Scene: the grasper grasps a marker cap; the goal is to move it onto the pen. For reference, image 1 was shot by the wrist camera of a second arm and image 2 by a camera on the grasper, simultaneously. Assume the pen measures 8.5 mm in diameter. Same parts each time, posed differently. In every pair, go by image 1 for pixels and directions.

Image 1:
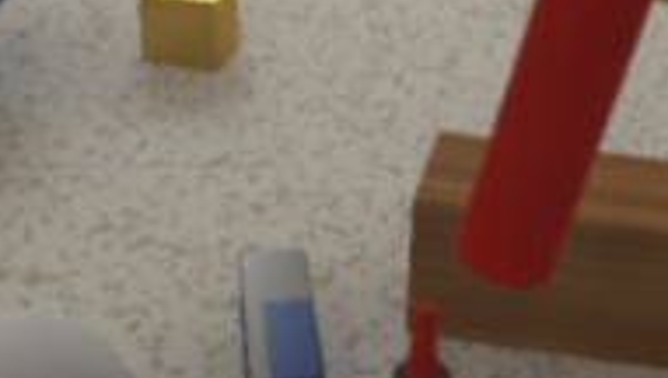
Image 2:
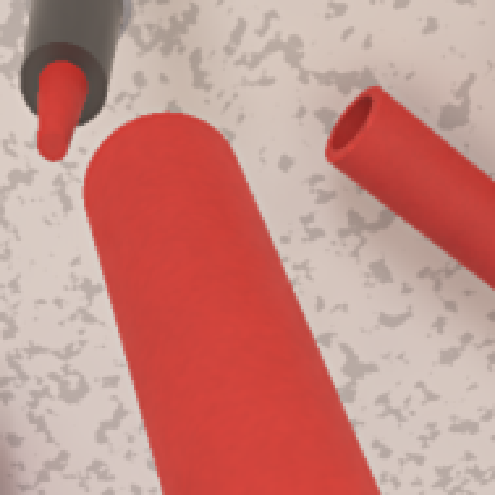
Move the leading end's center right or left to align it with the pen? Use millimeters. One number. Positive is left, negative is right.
+9.1

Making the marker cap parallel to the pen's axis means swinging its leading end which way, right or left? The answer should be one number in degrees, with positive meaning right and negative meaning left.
+12
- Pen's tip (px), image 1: (425, 307)

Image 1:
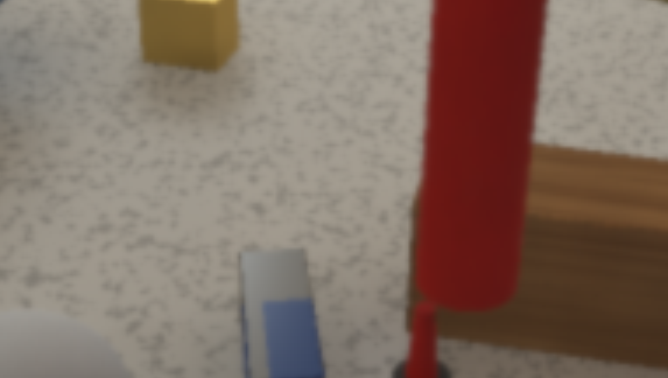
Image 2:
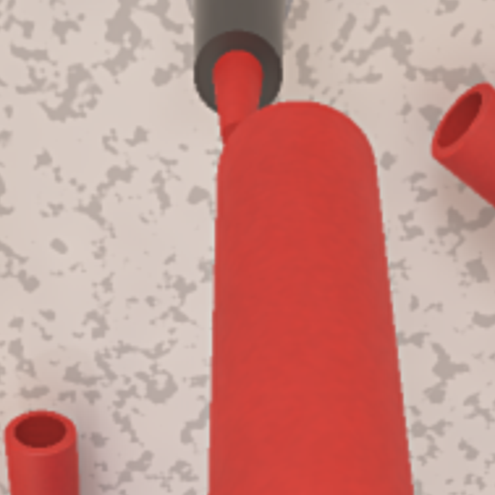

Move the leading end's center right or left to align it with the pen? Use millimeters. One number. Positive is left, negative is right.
+4.8

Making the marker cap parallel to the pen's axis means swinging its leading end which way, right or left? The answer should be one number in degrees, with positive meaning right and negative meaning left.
0
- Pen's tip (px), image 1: (425, 307)

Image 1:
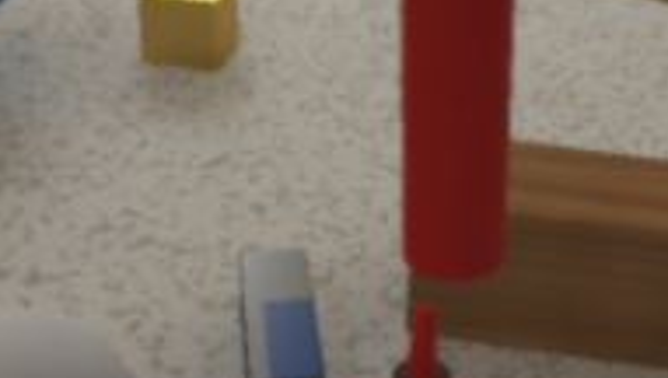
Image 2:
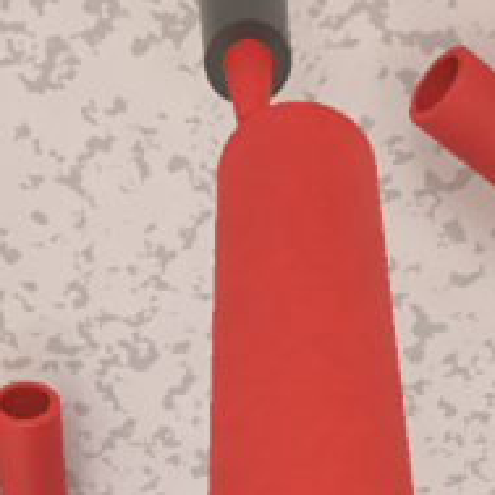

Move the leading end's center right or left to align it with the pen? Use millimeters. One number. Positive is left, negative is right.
+3.0

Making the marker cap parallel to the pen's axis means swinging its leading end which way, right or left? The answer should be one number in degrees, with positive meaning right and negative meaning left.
-3
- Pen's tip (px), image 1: (425, 307)
